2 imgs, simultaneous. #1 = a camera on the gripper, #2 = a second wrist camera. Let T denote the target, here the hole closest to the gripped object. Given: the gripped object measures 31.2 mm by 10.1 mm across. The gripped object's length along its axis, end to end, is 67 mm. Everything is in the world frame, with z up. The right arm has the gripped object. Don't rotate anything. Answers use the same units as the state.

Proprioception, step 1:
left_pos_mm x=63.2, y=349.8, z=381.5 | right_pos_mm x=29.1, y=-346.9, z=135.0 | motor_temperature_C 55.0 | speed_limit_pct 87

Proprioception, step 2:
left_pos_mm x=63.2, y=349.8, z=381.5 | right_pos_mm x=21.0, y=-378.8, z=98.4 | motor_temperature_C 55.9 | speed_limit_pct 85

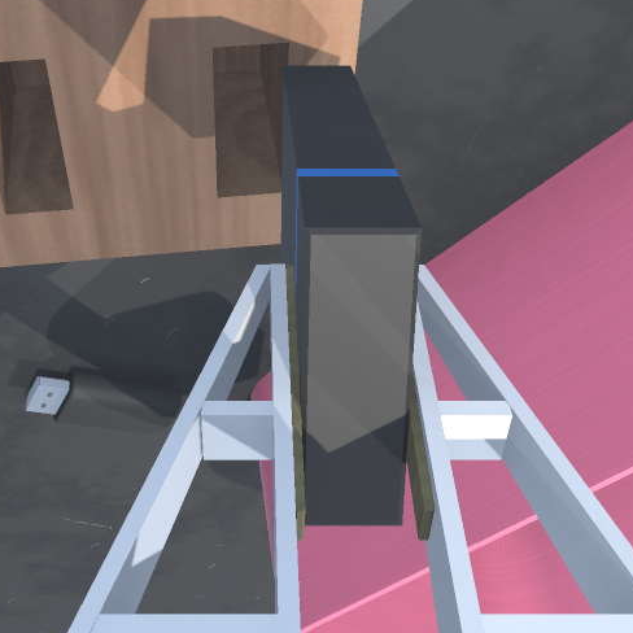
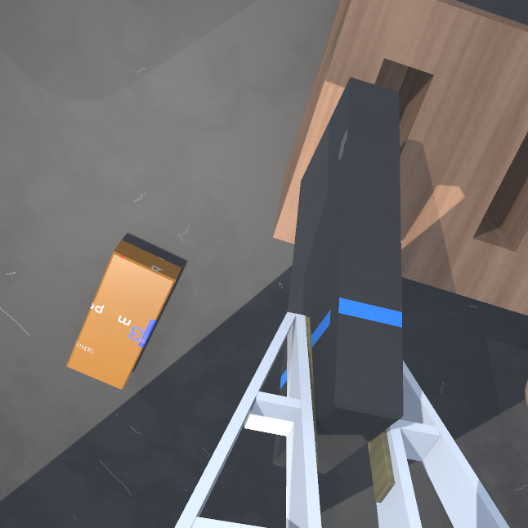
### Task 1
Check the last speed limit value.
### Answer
85%
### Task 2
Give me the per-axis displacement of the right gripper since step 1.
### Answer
x=-8.1, y=-31.9, z=-36.6
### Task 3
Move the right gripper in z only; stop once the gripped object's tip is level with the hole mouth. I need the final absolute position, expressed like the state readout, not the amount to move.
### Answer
x=21.0, y=-378.8, z=88.5
